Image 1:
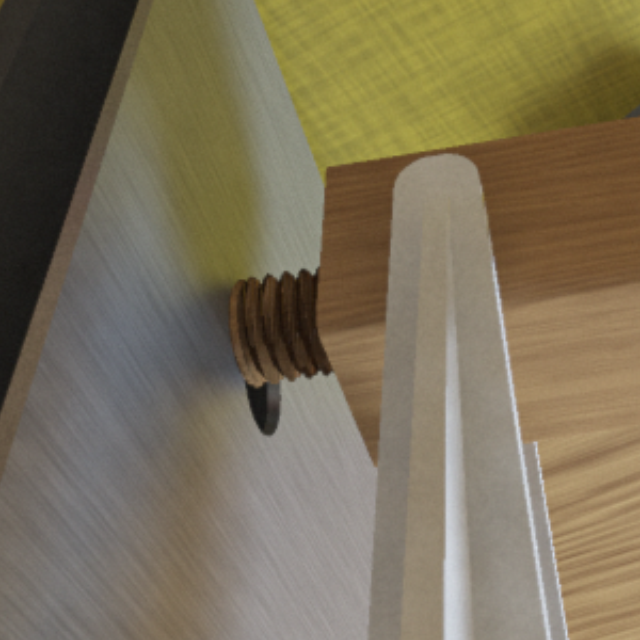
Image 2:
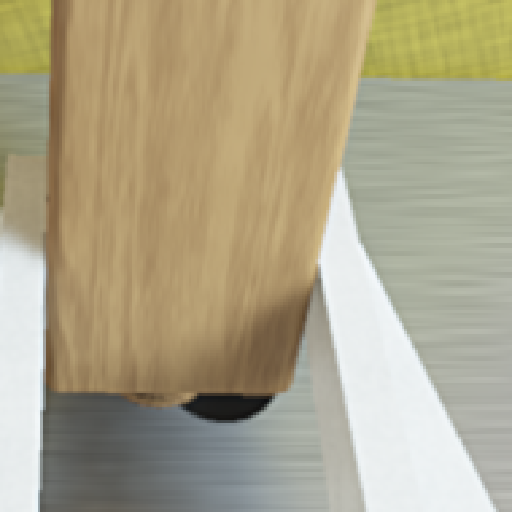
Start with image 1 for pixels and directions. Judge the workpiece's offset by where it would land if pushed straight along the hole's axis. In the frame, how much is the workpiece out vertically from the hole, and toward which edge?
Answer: 7.0 mm, toward the top edge
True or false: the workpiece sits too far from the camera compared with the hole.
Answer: False
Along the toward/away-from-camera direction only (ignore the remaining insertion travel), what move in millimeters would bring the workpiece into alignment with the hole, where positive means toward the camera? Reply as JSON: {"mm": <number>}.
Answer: {"mm": -6.2}
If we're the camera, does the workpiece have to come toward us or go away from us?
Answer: away from us
